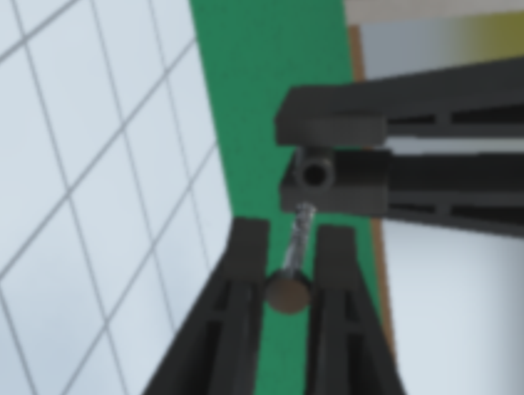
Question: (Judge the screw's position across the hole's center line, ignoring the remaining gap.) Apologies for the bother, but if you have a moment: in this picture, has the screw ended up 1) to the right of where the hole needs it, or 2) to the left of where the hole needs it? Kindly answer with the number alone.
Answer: 2
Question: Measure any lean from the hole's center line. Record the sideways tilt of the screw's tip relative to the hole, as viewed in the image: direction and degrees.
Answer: Right, 5°
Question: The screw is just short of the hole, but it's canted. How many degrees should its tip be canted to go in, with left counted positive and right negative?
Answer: +5°
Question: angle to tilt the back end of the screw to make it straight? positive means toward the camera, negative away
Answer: +10°
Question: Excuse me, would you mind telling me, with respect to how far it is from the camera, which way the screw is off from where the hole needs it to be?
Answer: Too far from the camera
